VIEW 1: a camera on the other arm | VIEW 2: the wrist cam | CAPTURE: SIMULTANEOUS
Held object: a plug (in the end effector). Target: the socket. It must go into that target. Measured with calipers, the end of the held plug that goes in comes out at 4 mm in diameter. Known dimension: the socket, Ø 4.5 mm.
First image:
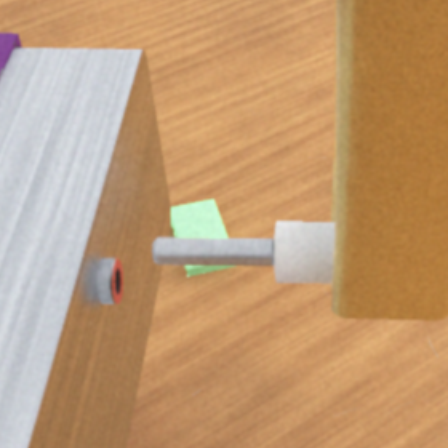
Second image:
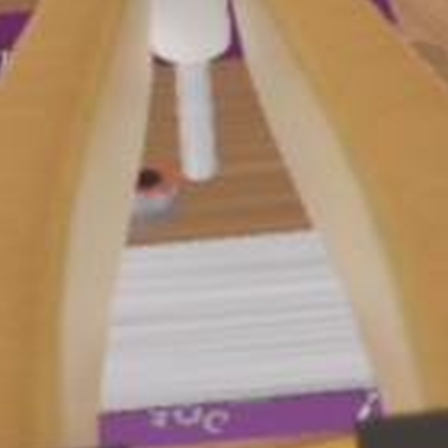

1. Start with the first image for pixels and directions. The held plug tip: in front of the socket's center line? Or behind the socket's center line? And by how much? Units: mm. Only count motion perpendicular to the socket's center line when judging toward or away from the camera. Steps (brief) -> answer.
The first image: tip at (154, 251), socket at (117, 281)
The second image: tip at (199, 173), socket at (145, 179)
Let g be the gap along the axis, d the offset away from the first image's camera, and s the offset downward in the first image
s ≈ -4.7 mm
In the first image it looks 5.3 mm out along the axis: 0.97 g + 0.24 d = 5.3
In the second image it looks 6.5 mm across the axis (right is positive): -0.69 d + 0.72 s = 6.5
Solving: g = 9.0 mm, d = -14.3 mm
Answer: In front, 14.3 mm
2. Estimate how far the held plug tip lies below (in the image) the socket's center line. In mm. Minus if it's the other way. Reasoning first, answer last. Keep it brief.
Tip at (154, 251), socket at (117, 281)
Gap along the axis ≈ 8.9 mm
Pushed straight in, it lands at (94, 250)
Its miss has a component of 30.7 px toward the top of the picture
Scale that way ≈ 6.5 px/mm
Offset = 30.7 / 6.5 = 4.7 mm
Answer: -4.7
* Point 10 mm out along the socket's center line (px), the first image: (179, 282)
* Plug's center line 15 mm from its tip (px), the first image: (256, 252)
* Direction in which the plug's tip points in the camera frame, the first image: [-1.00, -0.02, 0.06]
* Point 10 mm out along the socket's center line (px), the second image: (138, 112)
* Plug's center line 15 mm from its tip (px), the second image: (192, 64)
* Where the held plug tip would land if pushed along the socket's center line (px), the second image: (205, 235)
